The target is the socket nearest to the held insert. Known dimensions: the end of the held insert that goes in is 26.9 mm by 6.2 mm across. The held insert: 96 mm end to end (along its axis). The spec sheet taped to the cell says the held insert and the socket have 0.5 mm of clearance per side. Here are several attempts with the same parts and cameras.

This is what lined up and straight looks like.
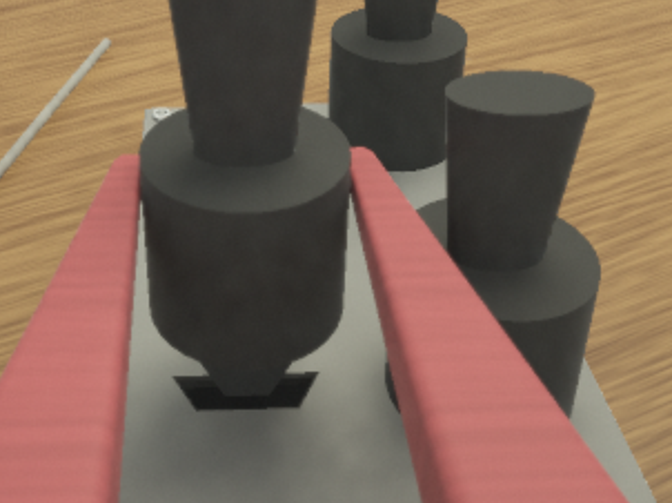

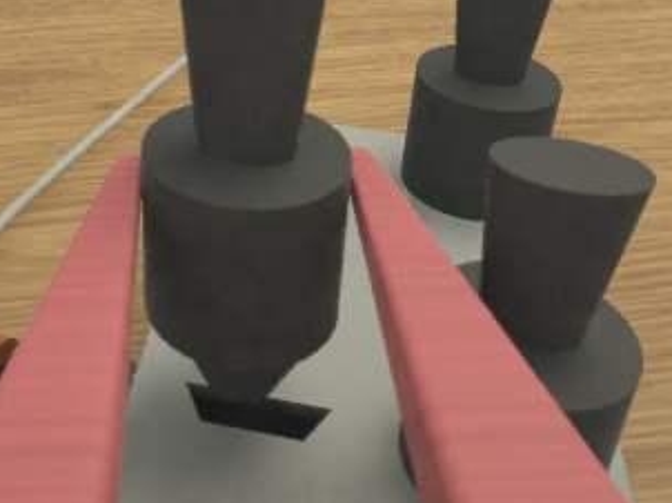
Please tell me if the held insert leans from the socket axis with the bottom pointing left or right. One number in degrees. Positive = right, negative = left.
1.2

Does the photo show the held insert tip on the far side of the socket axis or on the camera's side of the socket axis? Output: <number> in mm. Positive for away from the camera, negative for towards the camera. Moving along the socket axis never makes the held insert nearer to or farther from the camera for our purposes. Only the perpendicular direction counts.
1.8

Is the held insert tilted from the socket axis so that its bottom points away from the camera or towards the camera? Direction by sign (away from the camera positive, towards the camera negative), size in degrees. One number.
-1.8

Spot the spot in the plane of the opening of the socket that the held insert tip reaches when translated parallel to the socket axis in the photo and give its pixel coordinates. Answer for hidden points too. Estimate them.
(236, 403)

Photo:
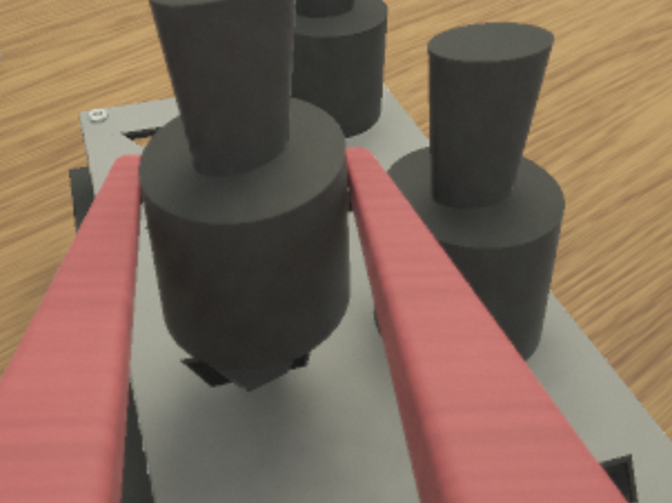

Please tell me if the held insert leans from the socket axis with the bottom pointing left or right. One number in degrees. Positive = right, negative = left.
4.1

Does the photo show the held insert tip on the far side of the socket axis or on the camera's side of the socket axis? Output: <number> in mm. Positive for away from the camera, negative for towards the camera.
-4.9

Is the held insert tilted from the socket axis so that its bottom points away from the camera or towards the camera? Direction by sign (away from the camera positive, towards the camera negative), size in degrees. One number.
3.5

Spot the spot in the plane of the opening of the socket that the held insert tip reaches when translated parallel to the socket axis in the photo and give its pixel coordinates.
(265, 379)

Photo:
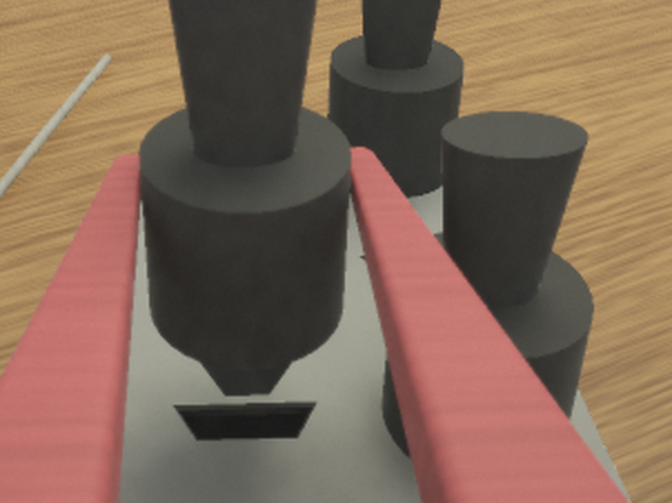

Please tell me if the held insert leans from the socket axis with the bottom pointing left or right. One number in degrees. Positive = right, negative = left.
0.3

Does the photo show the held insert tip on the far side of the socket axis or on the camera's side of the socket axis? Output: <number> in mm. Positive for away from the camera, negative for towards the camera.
0.3

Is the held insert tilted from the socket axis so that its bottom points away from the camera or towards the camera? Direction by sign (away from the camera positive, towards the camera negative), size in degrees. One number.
0.2

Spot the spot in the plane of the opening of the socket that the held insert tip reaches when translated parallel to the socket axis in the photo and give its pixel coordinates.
(246, 419)
